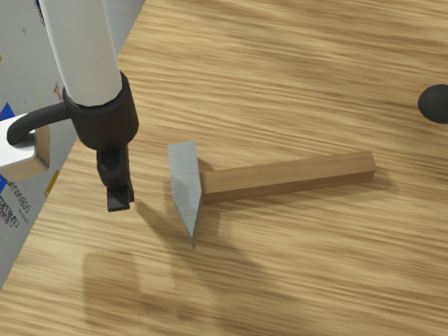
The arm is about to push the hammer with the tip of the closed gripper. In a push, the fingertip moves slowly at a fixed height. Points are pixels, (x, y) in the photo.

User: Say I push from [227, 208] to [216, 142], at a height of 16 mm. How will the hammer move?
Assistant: It slides, and turns counterclockwise by about 60° (seen from above).
